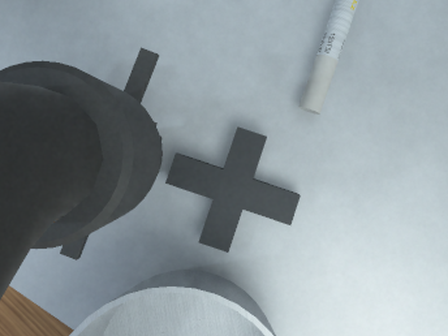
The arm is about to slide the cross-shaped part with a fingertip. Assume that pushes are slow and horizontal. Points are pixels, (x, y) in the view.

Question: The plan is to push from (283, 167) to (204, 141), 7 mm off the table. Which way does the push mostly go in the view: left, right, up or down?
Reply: left

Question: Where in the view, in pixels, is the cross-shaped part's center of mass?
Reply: (233, 188)

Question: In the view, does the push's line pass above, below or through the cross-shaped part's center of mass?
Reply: Above it

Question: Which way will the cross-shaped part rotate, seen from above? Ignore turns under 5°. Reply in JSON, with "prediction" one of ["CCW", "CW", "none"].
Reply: {"prediction": "CCW"}
